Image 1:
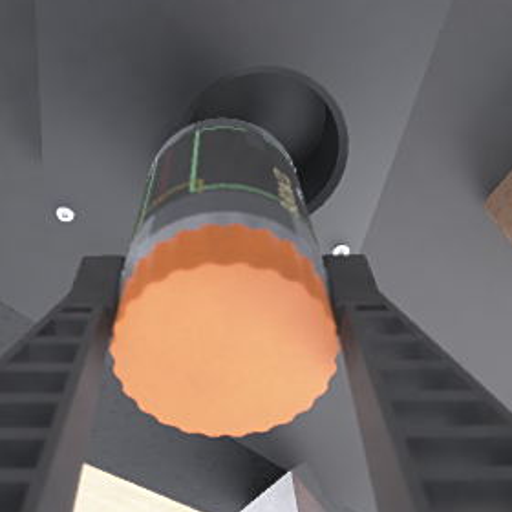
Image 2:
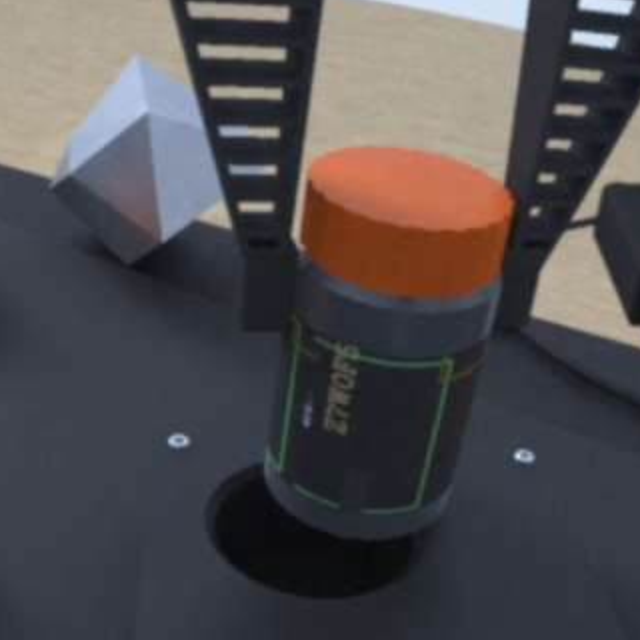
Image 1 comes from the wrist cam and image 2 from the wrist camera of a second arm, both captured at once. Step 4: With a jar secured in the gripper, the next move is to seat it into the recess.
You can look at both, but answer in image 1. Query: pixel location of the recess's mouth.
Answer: (261, 156)

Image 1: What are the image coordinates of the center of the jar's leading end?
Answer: (222, 189)

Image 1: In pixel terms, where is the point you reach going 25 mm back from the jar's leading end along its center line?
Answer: (223, 237)

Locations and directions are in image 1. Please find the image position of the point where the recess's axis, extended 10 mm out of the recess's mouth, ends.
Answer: (264, 173)

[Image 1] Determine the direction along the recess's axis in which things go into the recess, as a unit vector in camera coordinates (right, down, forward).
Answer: [0.00, -0.61, 0.79]

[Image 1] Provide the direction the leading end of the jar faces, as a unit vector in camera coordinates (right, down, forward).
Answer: [0.00, -0.57, 0.82]

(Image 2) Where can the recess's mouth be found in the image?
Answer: (315, 522)

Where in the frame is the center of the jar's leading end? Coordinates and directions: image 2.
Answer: (356, 483)

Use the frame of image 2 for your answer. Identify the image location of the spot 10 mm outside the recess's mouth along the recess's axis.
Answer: (322, 482)

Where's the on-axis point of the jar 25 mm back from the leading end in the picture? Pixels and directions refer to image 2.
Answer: (375, 381)

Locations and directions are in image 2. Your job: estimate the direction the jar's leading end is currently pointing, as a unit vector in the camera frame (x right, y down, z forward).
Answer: [-0.10, 0.88, 0.46]

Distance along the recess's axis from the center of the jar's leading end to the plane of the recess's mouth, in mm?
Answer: 3.4 mm

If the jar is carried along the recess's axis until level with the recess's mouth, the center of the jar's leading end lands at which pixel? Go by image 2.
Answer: (353, 496)

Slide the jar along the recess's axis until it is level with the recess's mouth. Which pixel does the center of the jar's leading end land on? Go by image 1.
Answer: (222, 183)

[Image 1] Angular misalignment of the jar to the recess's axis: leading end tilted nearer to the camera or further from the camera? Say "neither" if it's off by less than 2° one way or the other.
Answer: Further

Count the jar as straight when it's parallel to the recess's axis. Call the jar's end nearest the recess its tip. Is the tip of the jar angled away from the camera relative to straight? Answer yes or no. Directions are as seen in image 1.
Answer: yes

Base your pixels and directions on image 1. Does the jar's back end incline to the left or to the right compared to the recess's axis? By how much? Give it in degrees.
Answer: 0°

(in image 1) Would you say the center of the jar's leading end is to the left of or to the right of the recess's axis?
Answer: Left

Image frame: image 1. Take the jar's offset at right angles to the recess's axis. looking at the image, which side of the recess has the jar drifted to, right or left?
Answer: left

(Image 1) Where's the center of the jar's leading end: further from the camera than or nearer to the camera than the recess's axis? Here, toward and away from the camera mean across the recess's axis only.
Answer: Further

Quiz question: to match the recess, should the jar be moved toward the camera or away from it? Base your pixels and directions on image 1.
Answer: Toward it
